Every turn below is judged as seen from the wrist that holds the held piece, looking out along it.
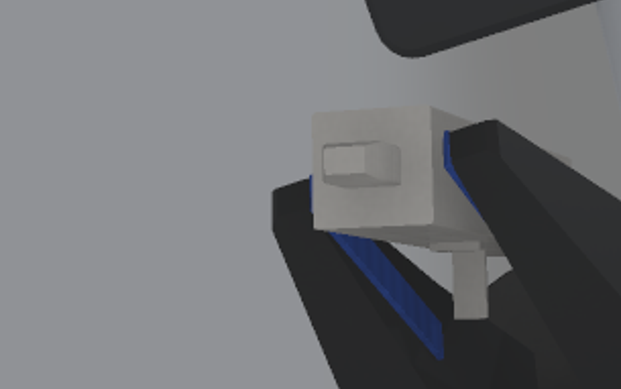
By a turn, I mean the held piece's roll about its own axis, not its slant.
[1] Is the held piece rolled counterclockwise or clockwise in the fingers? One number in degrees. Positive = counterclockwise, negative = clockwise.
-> 14
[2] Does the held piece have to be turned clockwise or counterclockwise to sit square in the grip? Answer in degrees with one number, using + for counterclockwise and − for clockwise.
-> -14
